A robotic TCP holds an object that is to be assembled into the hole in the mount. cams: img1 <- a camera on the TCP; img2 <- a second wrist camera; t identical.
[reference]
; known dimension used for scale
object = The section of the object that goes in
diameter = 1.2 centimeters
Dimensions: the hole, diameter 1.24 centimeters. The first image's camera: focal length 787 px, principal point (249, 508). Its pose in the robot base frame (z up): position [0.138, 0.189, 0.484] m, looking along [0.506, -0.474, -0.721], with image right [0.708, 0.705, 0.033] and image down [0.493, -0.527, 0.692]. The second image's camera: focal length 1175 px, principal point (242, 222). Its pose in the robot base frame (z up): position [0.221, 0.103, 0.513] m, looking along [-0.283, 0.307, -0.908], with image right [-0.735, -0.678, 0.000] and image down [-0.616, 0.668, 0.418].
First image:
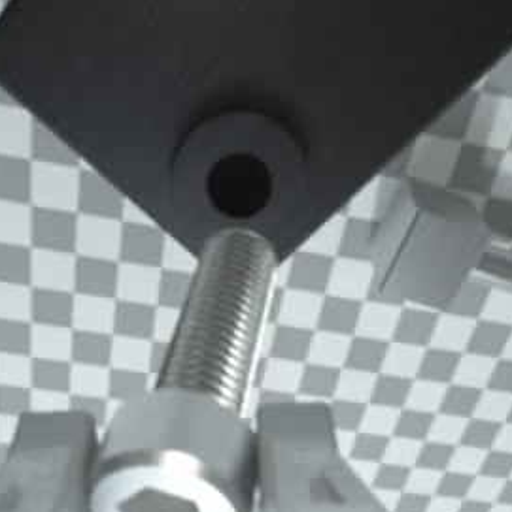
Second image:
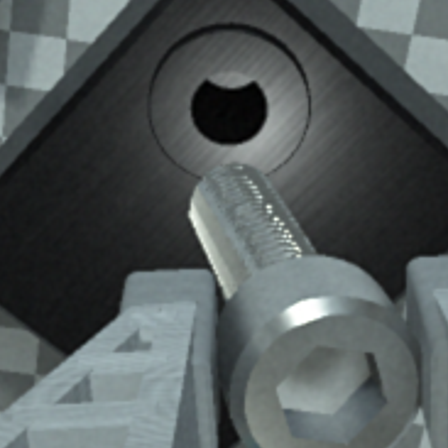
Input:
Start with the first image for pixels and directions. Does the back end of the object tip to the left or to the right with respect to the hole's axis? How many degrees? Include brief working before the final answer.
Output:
Tip at (239, 261)
50 mm back along its center line: (170, 496)
If it were straight, that would be at (251, 476)
The difference has a component of 83.2 px to the left
At about 9.11 px/mm, that's 83.2 / 9.11 = 9.1 mm
Its back end leans asin(9.1 / 50) = 10° that way, so its tip points to the right
=> 10° left

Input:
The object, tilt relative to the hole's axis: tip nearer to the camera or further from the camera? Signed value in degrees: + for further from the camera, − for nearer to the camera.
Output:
-4

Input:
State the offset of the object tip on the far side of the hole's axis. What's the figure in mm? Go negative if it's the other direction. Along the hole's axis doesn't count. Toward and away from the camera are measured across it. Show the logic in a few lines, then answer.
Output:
The first image: tip at (239, 261), hole at (239, 186)
The second image: tip at (232, 203), hole at (229, 109)
Let g be the gap along the axis, d the offset away from the first image's camera, and s the offset to the right in the first image
s ≈ -0.6 mm
In the first image it looks 10.7 mm out along the axis: 0.37 g + 0.93 d + 0.01 s = 10.7
In the second image it looks 12.5 mm out along the axis: 0.33 g - 0.94 d + 0.11 s = 12.5
Solving: g = 33.2 mm, d = -1.7 mm
=> -1.7
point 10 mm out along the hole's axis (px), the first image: (240, 208)
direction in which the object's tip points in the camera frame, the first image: [0.15, -0.73, 0.66]
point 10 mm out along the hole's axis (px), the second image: (228, 131)
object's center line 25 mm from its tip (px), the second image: (270, 275)
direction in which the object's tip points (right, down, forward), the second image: [-0.18, -0.34, 0.92]
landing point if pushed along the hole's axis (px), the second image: (234, 119)
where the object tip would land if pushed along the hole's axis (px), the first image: (235, 177)
